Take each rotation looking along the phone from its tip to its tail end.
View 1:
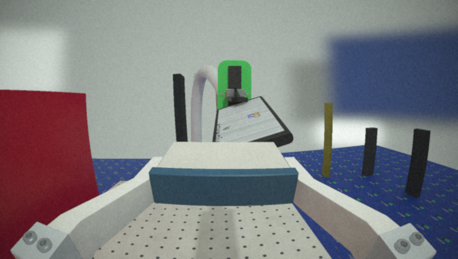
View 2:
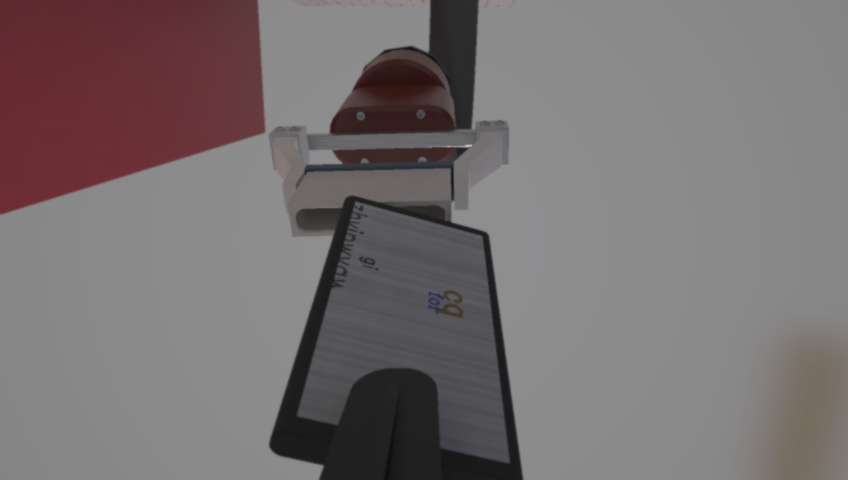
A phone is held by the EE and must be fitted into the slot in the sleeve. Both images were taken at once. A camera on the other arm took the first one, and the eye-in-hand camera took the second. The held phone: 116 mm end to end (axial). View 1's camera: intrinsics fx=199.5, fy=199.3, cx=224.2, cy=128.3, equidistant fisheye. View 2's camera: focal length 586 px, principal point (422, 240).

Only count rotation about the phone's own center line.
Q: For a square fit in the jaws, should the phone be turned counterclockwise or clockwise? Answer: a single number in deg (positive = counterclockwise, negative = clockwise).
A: -19

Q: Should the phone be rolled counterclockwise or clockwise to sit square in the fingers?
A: Clockwise
